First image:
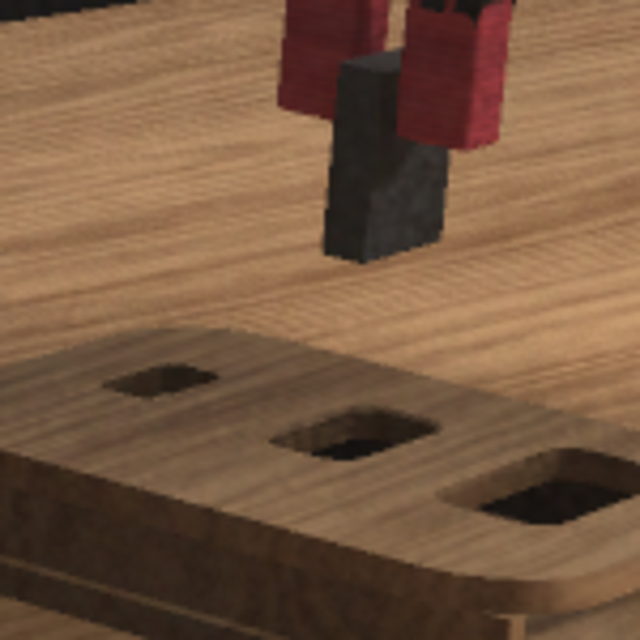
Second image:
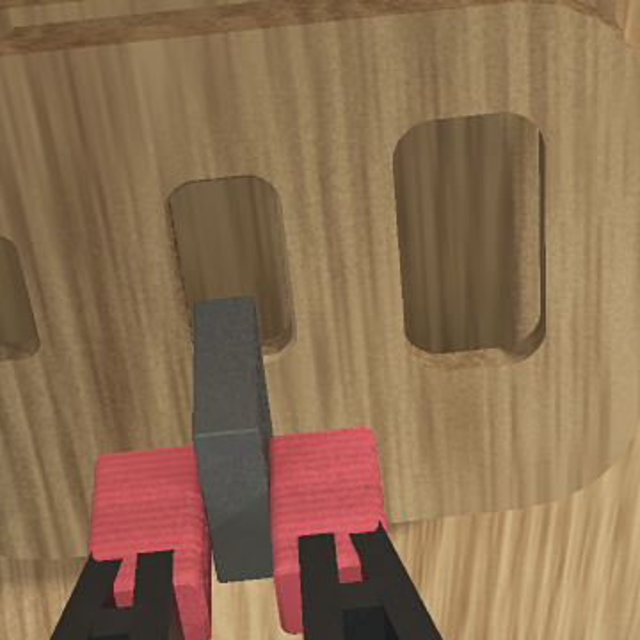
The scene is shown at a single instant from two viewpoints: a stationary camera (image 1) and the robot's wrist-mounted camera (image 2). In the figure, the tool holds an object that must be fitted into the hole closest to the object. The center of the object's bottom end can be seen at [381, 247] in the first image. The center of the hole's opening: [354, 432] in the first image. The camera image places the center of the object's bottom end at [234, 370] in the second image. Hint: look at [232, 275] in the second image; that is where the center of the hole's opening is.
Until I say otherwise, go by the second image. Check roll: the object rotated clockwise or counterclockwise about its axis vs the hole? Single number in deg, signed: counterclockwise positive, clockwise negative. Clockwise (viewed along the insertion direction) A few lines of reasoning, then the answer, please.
Across its leading end, its midline runs from [205, 373] to [264, 367]
Matched to the hole, that would run from [205, 373] to [264, 367]
So it's rolled about 0°
Final answer: 0
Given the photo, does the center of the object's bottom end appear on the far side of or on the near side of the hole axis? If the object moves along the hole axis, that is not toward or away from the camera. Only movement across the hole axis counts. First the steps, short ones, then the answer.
The second image: leading end at [234, 370], hole at [232, 275]
The first image: leading end at [381, 247], hole at [354, 432]
Let g be the gap along the axis, d the offset away from the second image's camera, and s the offset to the right in the second image
s ≈ 0.0 mm
In the second image it looks 9.2 mm out along the axis: 0.51 g + 0.86 d = 9.2
In the first image it looks 20.6 mm out along the axis: 0.96 g - 0.22 d - 0.16 s = 20.6
Solving: g = 21.0 mm, d = -1.8 mm
Final answer: near side
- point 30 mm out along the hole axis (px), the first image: [380, 170]
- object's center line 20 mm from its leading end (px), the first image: [399, 71]
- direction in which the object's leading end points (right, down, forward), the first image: [-0.09, 0.96, 0.27]
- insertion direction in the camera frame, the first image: [-0.09, 0.96, 0.27]
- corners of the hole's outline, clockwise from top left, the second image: [164, 188], [273, 176], [295, 355], [195, 366]
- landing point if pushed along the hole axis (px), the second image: [232, 261]
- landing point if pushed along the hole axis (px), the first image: [363, 430]
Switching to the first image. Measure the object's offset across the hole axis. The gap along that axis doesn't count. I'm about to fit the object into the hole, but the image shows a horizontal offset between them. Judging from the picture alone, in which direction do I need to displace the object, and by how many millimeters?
Left, 1.0 mm.
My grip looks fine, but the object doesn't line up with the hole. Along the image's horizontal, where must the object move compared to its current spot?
To the left of it.
